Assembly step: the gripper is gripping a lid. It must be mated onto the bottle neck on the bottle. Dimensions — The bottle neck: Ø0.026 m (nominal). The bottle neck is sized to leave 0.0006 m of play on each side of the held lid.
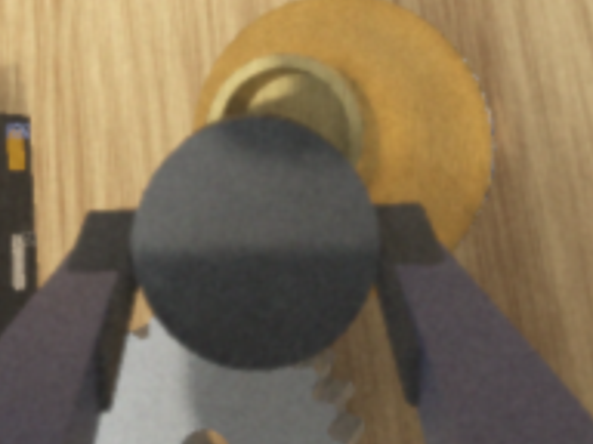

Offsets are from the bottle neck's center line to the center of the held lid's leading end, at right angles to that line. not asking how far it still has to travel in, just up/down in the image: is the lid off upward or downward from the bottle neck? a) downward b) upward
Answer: a
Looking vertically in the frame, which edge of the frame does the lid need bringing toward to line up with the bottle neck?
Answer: The top edge
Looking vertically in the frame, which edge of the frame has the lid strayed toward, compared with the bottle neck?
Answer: The bottom edge
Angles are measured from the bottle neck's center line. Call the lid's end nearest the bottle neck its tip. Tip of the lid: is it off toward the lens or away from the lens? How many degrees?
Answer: Away from the lens, 17°
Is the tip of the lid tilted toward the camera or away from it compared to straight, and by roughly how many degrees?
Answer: Away from the camera, 17°
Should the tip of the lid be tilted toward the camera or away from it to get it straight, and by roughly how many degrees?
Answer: Toward the camera, 17°
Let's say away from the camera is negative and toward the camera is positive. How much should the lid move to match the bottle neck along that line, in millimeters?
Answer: +3 mm
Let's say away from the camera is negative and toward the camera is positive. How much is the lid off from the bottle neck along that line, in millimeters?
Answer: -3 mm
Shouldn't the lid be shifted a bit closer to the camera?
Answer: Yes
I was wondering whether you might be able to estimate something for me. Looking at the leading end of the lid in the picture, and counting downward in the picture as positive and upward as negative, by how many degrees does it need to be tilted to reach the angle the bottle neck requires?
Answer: +7°
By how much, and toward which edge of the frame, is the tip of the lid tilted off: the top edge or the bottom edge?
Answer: 7° toward the top edge
